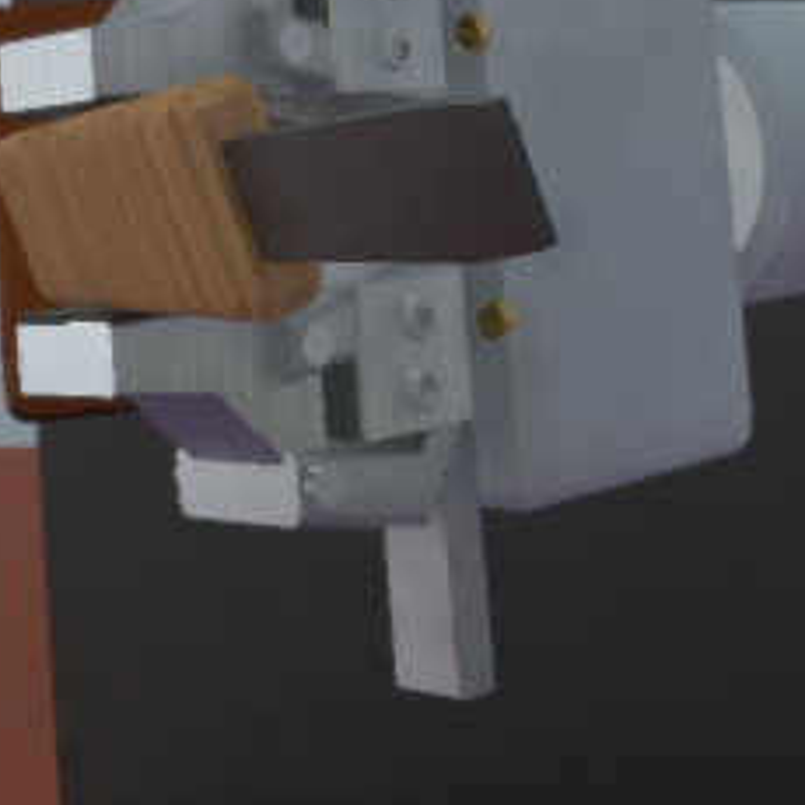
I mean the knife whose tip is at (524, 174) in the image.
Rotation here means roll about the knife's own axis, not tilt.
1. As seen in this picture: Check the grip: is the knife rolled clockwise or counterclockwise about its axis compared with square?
Counterclockwise

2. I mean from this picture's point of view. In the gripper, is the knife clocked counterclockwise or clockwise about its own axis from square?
Counterclockwise

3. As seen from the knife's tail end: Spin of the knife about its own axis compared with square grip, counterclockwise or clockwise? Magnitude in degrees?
Clockwise, 16°
